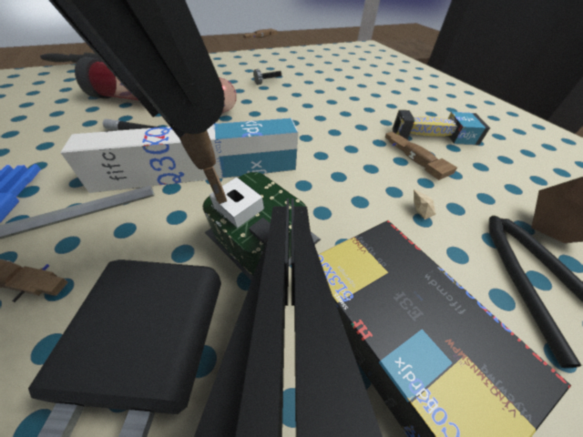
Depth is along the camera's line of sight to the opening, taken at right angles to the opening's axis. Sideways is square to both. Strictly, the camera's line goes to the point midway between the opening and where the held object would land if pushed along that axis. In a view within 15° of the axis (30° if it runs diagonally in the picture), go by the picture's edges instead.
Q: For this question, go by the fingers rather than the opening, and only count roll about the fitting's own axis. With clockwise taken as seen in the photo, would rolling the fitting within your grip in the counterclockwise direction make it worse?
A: No
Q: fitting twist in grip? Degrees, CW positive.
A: +23.5°
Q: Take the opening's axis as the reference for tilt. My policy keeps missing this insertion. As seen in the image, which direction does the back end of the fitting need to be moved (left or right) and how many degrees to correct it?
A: Right, 3.3 degrees
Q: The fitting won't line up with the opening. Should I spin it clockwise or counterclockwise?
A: Spin it 23.5° counterclockwise.
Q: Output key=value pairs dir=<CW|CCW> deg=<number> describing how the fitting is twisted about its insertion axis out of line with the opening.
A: dir=CW deg=23.5
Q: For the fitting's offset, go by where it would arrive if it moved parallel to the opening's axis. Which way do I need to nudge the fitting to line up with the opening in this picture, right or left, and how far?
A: Right, 6 mm
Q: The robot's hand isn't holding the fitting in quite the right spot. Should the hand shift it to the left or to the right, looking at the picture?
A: It should shift it to the right.
